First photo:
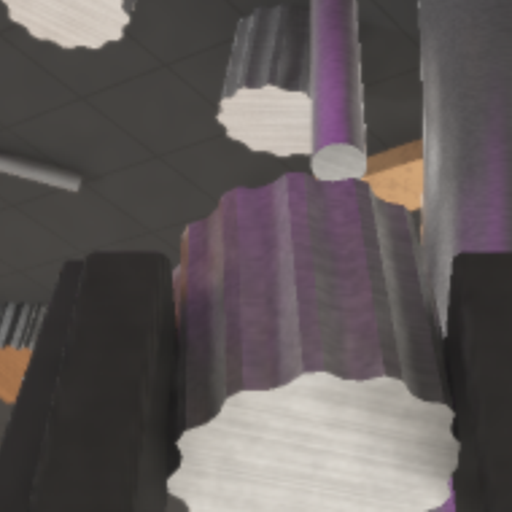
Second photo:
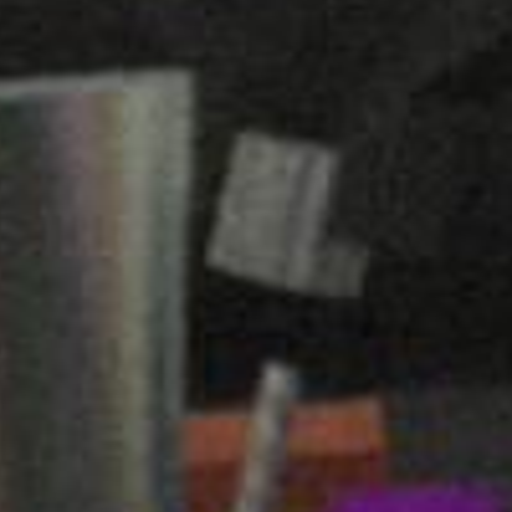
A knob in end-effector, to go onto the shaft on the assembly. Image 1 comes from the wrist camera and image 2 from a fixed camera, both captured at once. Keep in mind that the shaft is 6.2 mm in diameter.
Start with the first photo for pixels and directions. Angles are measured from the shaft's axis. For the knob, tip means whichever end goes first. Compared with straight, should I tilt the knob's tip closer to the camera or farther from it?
Farther from the camera.
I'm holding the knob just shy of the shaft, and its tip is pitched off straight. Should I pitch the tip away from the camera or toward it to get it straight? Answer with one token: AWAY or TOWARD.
AWAY
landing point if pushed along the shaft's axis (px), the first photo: [300, 167]
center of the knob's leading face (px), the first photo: [299, 264]
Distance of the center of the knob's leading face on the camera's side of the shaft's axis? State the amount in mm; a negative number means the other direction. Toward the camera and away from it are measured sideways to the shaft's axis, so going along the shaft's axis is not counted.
0
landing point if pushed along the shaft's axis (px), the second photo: [264, 363]
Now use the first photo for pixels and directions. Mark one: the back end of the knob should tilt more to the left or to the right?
left
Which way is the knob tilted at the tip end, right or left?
Left
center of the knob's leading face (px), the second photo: [282, 277]
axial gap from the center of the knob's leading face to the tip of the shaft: 14 mm
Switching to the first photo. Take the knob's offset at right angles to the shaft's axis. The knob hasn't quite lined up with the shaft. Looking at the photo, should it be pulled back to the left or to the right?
It should be pulled back to the right.
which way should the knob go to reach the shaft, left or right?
right
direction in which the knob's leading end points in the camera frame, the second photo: [-0.23, 0.97, 0.10]
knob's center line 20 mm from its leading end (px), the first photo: [317, 454]
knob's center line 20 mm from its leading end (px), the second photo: [311, 157]
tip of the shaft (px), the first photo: [339, 165]
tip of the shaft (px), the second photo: [284, 368]
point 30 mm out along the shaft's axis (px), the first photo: [347, 399]
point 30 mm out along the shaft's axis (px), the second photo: [323, 186]
